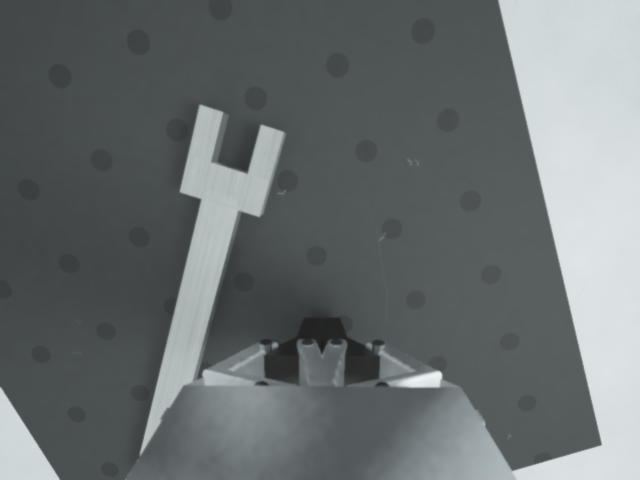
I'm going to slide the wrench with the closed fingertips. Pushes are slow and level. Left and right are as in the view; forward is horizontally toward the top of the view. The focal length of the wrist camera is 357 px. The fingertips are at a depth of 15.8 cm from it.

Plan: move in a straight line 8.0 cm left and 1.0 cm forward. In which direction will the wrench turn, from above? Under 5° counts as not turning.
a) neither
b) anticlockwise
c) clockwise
c
